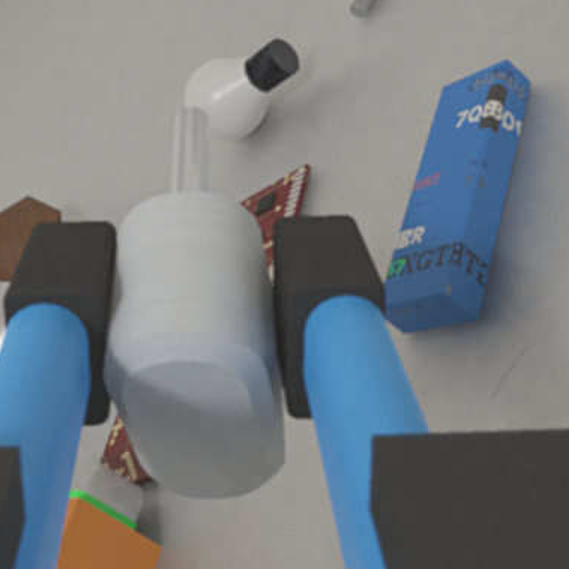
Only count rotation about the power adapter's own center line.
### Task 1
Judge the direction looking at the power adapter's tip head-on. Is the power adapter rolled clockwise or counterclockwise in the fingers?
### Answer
clockwise
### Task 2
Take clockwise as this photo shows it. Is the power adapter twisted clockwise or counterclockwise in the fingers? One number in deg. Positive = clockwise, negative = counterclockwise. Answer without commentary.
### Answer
-10
